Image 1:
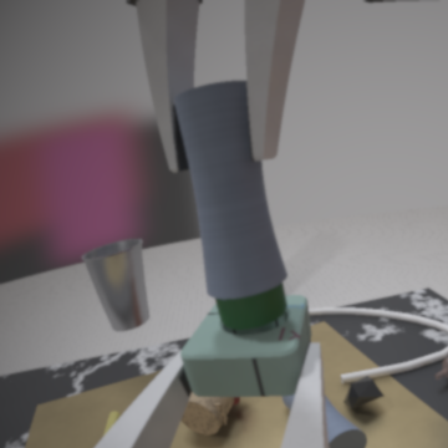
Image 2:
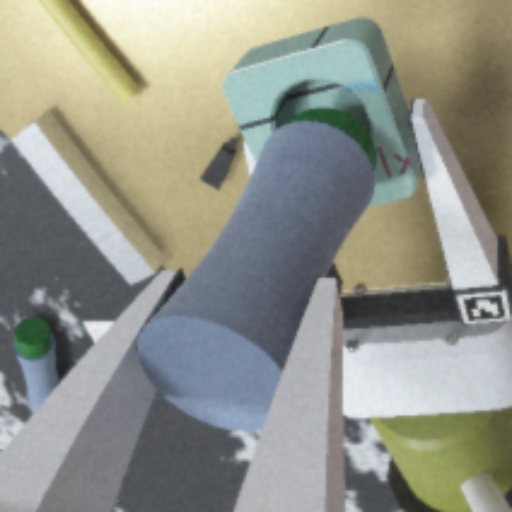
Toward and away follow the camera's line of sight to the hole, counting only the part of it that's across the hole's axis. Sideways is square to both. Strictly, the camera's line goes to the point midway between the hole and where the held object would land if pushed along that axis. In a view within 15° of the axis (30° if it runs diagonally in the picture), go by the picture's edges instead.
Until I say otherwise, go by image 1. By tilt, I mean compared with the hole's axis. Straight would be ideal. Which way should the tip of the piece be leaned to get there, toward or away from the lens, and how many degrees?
Away from the lens, 2°
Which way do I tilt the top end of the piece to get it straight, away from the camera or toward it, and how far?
Toward the camera, 2 degrees
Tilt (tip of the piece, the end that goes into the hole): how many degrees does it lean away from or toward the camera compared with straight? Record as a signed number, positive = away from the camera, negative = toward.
-2°
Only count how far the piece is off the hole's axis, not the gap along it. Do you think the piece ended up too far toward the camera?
Yes
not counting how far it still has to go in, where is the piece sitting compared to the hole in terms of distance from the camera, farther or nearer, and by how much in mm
nearer, 5 mm
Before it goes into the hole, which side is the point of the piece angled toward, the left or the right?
It's angled toward the right.
